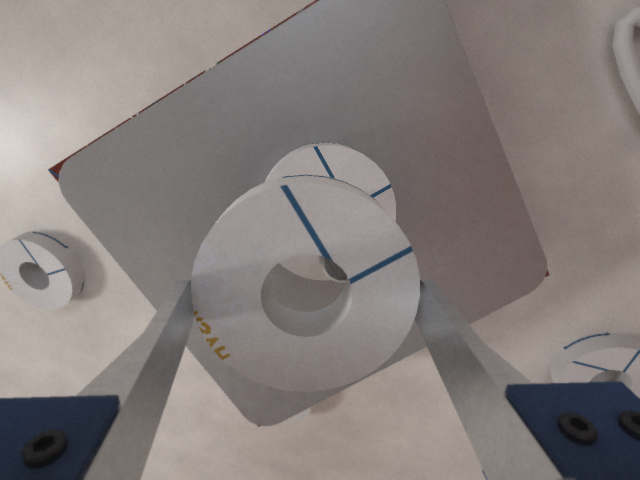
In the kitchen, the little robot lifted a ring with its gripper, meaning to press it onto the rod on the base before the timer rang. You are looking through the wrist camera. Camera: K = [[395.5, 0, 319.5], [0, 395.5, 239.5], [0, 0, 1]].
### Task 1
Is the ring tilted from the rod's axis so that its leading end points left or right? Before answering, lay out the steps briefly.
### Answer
Leading end at (306, 275)
10 mm back along its center line: (306, 293)
If it were straight, that would be at (308, 293)
The difference has a component of 1.4 px left
At about 4.39 px/mm, that's 1.4 / 4.39 = 0.3 mm
Its back end leans asin(0.3 / 10) = 2° that way, so its leading end points right
Final answer: right
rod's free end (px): (344, 262)
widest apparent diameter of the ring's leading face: 203 px
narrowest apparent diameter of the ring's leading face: 186 px
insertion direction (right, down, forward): [-0.08, -0.32, 0.94]
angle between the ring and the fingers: 6°
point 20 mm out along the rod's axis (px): (356, 298)
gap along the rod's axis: 2.7 mm
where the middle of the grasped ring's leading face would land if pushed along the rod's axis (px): (305, 271)
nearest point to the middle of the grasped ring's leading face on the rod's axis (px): (345, 266)
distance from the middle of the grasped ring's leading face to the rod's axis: 10.1 mm
